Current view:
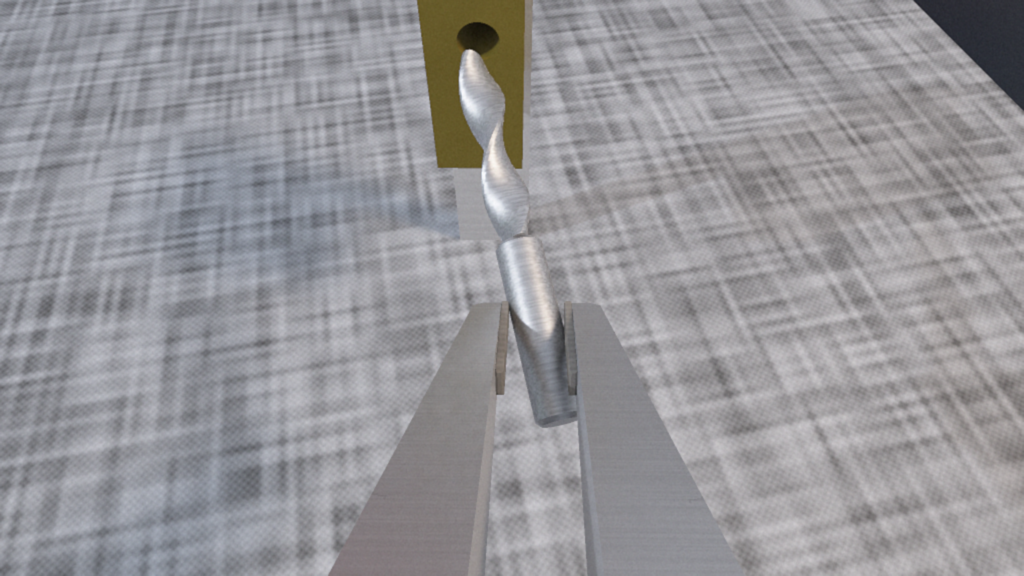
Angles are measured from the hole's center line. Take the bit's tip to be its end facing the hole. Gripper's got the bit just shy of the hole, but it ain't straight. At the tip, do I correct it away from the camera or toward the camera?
Away
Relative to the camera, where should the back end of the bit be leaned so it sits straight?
Toward the camera
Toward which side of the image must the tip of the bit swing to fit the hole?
Right
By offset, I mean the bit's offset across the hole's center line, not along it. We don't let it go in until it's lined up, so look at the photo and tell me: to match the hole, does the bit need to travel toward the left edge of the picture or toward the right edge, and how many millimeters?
Toward the right edge, 0.7 mm
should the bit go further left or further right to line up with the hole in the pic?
further right
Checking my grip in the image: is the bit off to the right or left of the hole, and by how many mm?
Left, 0.7 mm
